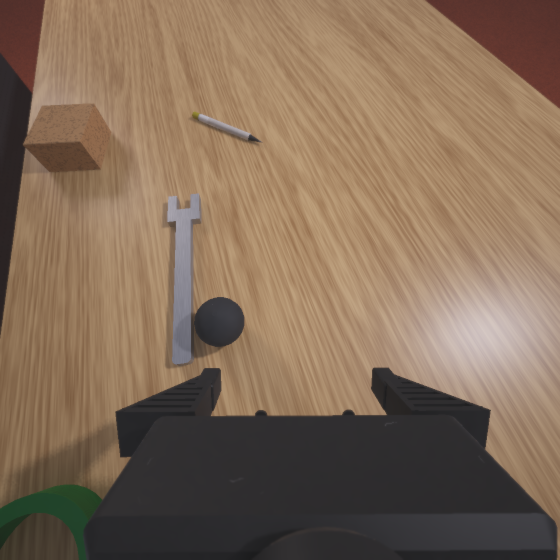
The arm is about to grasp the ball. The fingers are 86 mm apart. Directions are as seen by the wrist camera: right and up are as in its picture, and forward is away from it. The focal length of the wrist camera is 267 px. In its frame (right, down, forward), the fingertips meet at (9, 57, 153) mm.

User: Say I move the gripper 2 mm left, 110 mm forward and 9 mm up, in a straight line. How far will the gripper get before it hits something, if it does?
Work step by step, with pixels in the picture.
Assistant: Path of the gripper's tip: (296, 379) to (287, 328)
Height above the table: 98 mm to 3 mm
After 76 mm, a finger hits the ball at (228, 333).
Answer: About 76 mm

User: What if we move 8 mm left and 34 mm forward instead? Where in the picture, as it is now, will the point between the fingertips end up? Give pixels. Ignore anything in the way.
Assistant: (282, 361)

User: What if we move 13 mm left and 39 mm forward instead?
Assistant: (274, 359)

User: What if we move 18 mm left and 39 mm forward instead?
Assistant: (267, 359)

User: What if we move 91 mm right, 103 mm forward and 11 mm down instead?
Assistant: (384, 350)
